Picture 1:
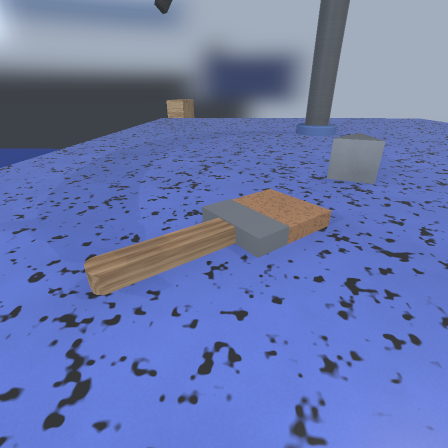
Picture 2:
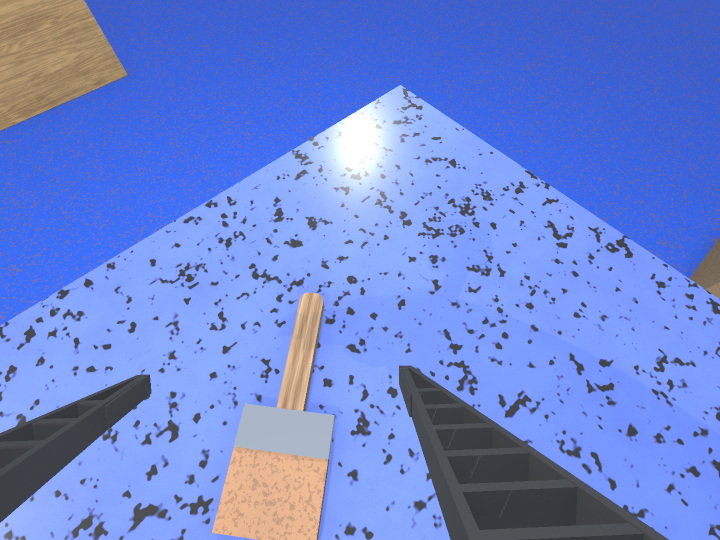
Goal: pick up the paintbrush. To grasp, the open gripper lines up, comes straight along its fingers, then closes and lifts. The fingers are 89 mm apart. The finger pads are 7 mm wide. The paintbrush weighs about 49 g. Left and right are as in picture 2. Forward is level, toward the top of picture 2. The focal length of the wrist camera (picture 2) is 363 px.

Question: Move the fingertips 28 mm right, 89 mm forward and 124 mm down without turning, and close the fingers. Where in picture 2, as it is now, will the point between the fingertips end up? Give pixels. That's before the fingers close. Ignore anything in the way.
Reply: [355, 296]

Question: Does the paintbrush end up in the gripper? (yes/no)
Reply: no
